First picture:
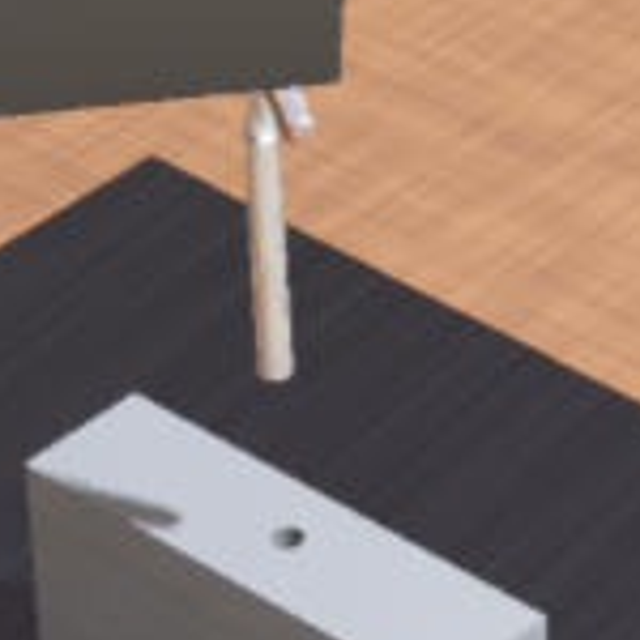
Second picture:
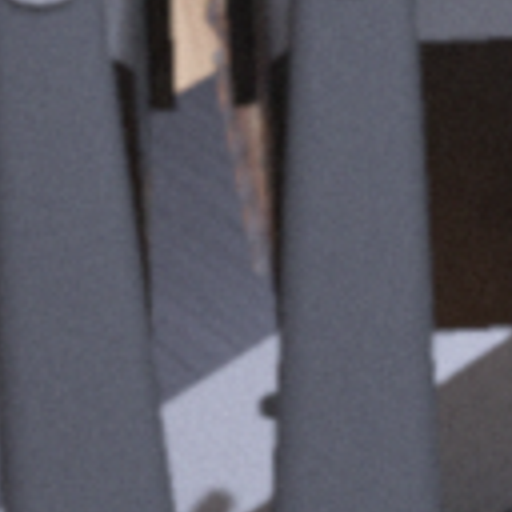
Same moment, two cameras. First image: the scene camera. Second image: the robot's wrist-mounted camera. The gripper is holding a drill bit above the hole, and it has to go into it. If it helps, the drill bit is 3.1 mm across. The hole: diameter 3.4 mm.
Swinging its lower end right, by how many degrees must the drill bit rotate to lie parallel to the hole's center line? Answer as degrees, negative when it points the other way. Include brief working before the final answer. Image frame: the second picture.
Lower end at (271, 265)
30 mm back along its center line: (221, 6)
If it were straight, that would be at (263, 2)
The difference has a component of 41.4 px left
At about 12.52 px/mm, that's 41.4 / 12.52 = 3.3 mm
Its rear end leans asin(3.3 / 30) = 6° that way, so its lower end points right
Answer: -6
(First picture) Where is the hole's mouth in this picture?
(288, 538)
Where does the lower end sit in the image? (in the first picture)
(275, 374)
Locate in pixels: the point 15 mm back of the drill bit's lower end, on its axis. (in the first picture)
(266, 230)
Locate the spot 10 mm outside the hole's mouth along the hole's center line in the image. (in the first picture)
(284, 452)
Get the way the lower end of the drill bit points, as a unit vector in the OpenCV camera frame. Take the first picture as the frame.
[0.00, 0.91, 0.41]
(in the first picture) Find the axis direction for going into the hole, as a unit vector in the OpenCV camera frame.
[-0.03, 0.86, 0.50]
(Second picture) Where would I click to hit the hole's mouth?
(275, 406)
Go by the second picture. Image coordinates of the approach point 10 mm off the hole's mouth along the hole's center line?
(272, 332)
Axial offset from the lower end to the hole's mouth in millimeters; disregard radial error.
19.1 mm
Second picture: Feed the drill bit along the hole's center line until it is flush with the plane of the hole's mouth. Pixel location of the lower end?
(276, 410)
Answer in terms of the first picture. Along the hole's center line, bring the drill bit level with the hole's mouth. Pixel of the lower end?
(283, 539)
